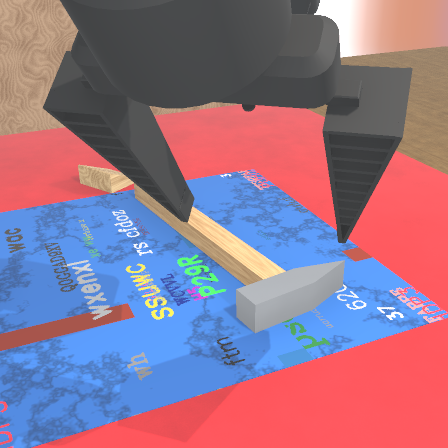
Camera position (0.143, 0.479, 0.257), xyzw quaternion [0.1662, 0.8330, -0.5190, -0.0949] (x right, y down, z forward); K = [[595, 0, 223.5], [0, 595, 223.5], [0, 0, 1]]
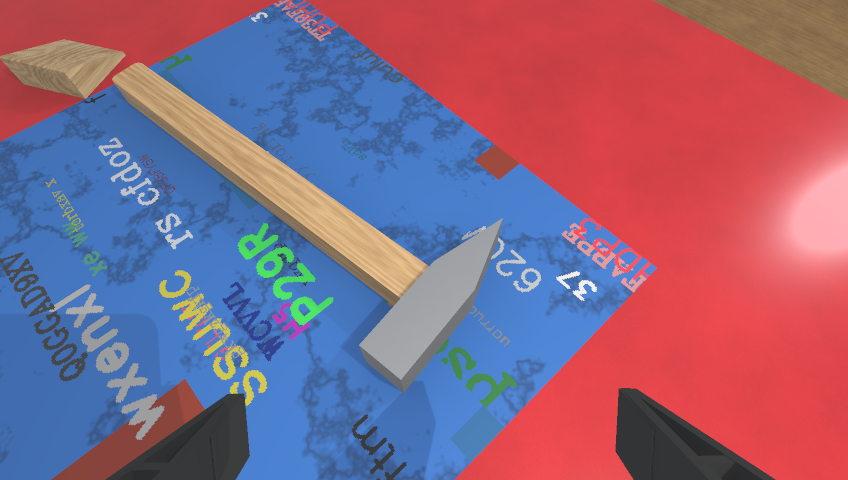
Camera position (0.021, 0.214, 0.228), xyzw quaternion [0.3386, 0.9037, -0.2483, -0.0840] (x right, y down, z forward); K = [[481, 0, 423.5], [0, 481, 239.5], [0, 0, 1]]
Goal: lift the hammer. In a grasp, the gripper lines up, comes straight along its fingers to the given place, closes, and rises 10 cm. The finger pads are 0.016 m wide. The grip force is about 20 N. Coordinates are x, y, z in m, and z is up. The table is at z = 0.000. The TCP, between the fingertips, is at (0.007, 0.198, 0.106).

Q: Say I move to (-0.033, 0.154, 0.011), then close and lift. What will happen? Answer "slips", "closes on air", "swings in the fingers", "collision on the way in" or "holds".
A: holds

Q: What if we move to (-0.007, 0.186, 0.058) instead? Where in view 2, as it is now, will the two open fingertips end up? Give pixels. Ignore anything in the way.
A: (311, 392) and (568, 389)

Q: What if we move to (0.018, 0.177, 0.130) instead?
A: (111, 360) and (539, 353)

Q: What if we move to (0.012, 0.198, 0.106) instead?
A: (229, 438) and (604, 434)
